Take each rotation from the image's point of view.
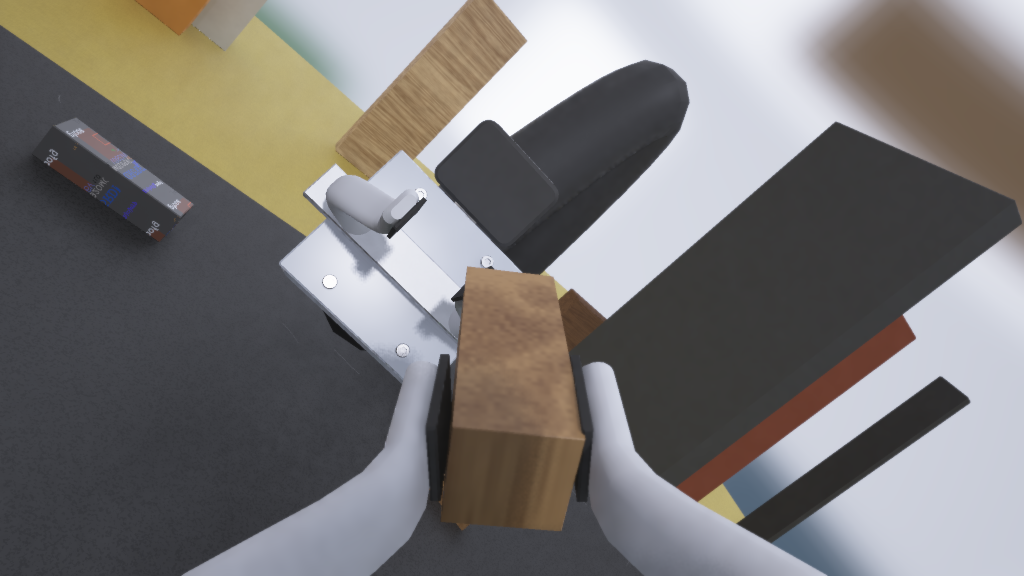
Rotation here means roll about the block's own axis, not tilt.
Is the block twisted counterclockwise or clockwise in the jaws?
Clockwise
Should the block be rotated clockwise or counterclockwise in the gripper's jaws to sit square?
Counterclockwise
